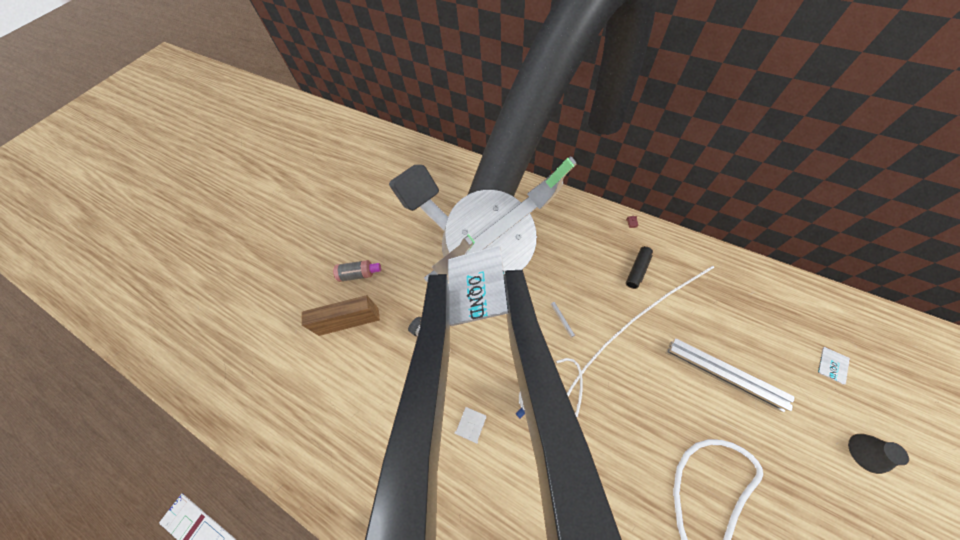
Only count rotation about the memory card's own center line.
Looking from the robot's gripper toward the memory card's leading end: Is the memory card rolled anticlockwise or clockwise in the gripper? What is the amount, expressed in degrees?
Anticlockwise, 20 deg

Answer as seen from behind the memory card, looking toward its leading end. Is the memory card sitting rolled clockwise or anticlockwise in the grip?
Anticlockwise

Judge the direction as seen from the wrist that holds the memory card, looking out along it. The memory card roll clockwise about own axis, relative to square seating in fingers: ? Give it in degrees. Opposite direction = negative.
-20

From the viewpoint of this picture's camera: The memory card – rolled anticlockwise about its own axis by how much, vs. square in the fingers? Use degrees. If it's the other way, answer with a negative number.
20
